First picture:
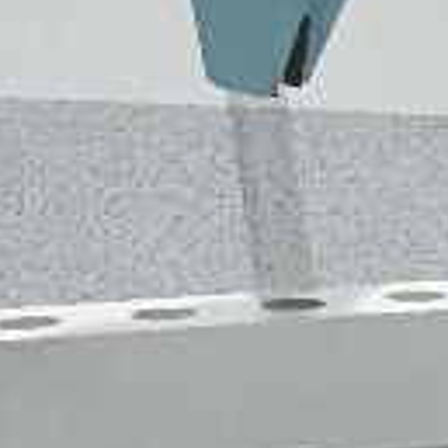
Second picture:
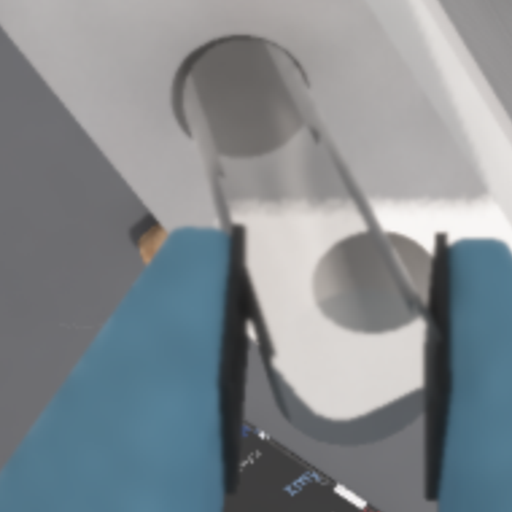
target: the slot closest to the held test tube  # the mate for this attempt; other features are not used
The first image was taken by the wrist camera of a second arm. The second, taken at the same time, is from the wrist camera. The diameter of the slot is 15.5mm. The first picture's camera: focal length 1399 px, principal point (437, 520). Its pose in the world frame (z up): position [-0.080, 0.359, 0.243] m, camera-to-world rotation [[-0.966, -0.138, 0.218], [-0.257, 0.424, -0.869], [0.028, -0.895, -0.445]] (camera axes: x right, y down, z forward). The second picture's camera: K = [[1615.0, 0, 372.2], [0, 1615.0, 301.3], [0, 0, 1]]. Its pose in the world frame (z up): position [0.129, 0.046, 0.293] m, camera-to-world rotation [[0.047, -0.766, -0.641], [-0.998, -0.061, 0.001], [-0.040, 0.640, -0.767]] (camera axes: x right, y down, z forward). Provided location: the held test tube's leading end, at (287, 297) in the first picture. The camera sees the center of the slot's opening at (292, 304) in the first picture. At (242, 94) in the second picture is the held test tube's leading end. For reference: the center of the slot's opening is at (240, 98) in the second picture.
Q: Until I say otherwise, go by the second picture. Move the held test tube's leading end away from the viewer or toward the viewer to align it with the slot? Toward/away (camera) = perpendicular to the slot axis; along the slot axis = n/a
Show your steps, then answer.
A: The second picture: tip at (242, 94), slot at (240, 98)
The first picture: tip at (287, 297), slot at (292, 304)
Let g be the gap along the axis, d the offset away from the second picture's camera, and s the offset to the right in the second picture
s ≈ 0.2 mm
In the second picture it looks -0.4 mm out along the axis: 0.49 g + 0.87 d = -0.4
In the first picture it looks 1.6 mm out along the axis: 0.98 g - 0.07 d + 0.18 s = 1.6
Solving: g = 1.5 mm, d = -1.3 mm
Answer: Away

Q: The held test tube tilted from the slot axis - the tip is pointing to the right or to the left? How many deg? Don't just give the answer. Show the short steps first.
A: Tip at (242, 94)
50 mm back along its center line: (326, 293)
If it were straight, that would be at (243, 383)
The difference has a component of 81.8 px to the right
At about 11.97 px/mm, that's 81.8 / 11.97 = 6.8 mm
Its back end leans asin(6.8 / 50) = 8° that way, so its tip points to the left
Answer: Left, 8°

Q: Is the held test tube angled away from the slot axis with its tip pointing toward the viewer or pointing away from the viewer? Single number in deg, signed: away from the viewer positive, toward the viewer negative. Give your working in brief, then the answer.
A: Tip at (242, 94)
50 mm back along its center line: (326, 293)
If it were straight, that would be at (243, 383)
The difference has a component of 81.0 px toward the viewer
At about 9.48 px/mm, that's 81.0 / 9.48 = 8.5 mm
Its back end leans asin(8.5 / 50) = 10° that way, so its tip points away from the viewer
Answer: 10
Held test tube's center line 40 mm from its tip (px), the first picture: (260, 122)
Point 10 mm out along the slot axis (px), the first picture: (290, 261)
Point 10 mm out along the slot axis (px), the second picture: (240, 144)
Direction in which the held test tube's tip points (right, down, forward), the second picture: [-0.21, -0.44, 0.87]
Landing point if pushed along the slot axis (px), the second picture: (242, 88)
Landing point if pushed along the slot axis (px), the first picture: (288, 304)
